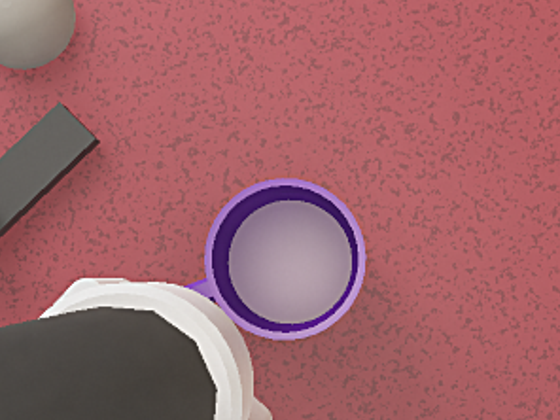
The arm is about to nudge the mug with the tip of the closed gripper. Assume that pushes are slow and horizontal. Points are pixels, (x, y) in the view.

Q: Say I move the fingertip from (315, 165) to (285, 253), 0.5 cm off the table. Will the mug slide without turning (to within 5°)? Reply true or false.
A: true
